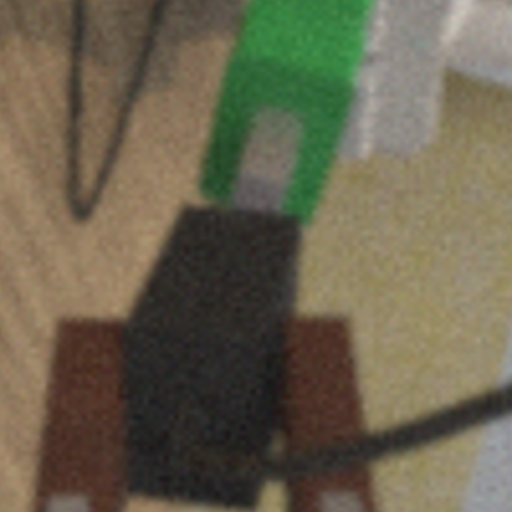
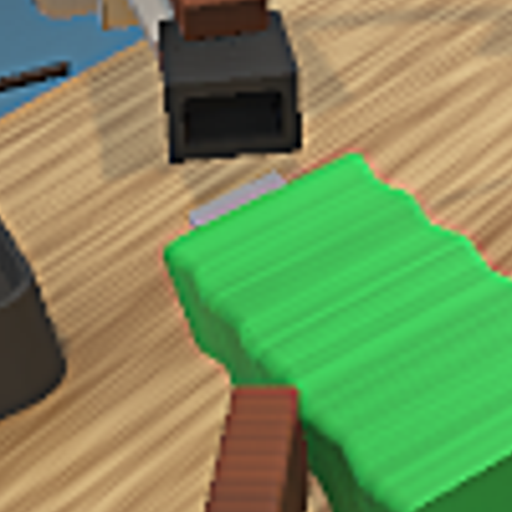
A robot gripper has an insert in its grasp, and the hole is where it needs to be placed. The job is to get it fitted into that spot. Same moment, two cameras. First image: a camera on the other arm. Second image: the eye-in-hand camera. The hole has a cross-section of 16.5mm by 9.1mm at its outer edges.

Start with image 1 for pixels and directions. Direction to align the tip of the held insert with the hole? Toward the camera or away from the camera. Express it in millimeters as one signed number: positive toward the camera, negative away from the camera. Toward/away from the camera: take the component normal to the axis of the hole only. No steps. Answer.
2.6
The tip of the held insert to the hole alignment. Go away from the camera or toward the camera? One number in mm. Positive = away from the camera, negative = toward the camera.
-2.6
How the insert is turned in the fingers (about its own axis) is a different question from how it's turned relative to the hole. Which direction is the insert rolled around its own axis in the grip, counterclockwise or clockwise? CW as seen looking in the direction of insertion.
Counterclockwise
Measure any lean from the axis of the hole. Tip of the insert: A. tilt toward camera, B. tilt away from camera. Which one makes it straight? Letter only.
A
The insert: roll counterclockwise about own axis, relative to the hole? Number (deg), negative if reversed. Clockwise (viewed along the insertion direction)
13
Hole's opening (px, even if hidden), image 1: (240, 287)
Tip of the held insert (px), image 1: (254, 210)
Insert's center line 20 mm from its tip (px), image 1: (278, 121)
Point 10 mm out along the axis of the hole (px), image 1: (253, 251)
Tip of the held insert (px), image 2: (236, 211)
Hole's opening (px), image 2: (233, 119)
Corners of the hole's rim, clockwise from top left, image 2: (181, 98), (283, 89), (285, 139), (185, 148)
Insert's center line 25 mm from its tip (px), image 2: (314, 287)
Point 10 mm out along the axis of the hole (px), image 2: (239, 145)
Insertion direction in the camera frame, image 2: [-0.20, -0.61, 0.77]
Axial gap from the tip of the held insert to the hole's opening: 26.4 mm
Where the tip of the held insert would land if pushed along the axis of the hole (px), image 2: (222, 133)
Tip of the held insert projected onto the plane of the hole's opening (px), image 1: (220, 299)
